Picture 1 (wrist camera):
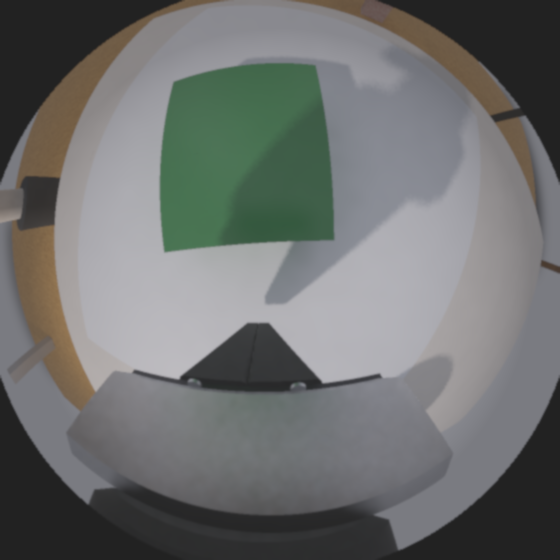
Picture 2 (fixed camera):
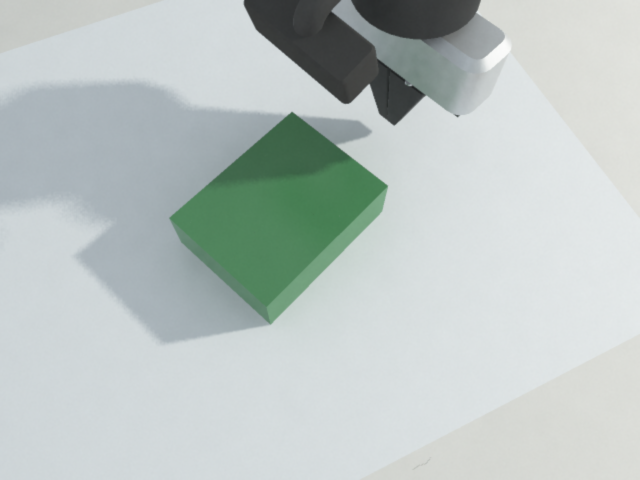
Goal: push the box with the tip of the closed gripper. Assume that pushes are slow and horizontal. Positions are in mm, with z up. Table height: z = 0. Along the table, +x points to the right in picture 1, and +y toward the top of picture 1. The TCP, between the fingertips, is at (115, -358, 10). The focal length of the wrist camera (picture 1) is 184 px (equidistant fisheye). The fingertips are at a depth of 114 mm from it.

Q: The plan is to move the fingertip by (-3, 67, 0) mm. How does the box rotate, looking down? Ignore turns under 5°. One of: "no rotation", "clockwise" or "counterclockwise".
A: no rotation
